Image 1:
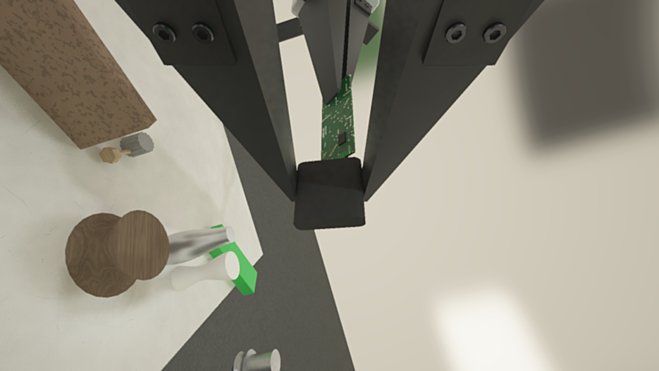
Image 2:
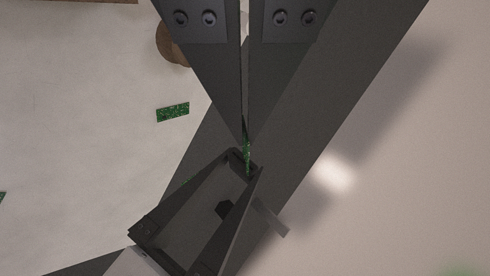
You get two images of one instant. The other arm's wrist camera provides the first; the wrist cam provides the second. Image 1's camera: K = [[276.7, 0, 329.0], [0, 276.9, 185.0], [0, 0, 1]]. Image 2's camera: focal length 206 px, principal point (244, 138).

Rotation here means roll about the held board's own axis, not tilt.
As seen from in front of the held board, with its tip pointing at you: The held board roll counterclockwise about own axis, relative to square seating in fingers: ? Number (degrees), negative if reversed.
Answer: -10

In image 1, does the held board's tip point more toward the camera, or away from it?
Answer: toward
